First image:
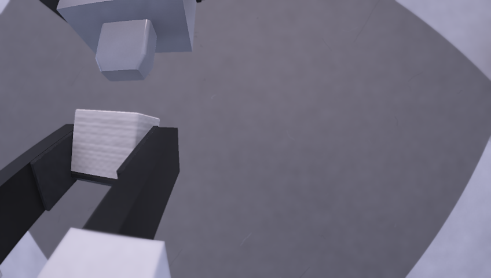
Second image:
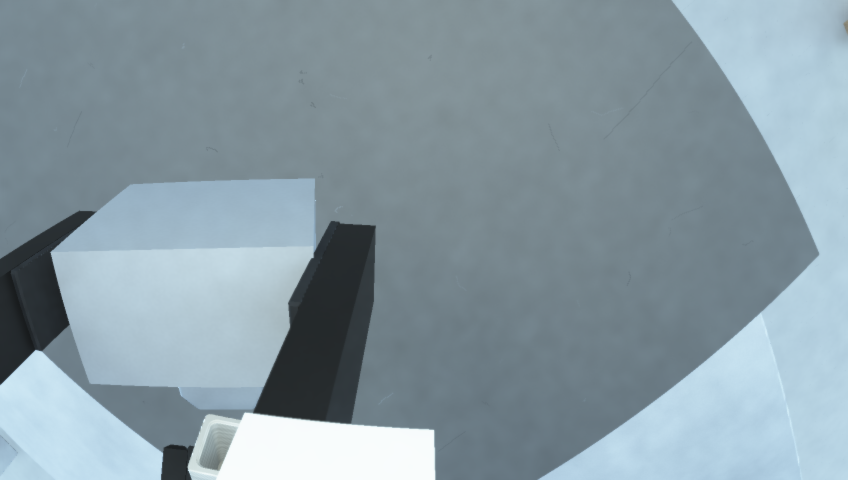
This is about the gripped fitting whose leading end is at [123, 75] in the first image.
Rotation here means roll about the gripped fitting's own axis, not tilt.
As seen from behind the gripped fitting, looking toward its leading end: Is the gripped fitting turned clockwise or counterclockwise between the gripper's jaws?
Counterclockwise
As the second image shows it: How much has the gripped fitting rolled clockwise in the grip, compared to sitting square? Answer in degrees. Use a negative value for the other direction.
-12
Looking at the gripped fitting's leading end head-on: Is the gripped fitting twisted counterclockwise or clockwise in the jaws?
Clockwise
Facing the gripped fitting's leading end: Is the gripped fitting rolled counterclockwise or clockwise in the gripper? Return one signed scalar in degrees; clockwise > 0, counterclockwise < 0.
12
